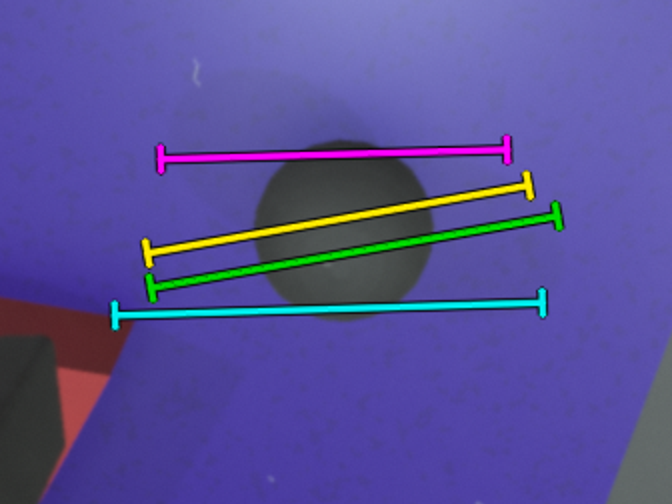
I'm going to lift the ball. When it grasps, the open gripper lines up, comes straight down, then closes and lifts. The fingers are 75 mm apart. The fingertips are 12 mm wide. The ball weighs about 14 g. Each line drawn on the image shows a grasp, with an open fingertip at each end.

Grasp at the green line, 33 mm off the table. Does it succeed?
No
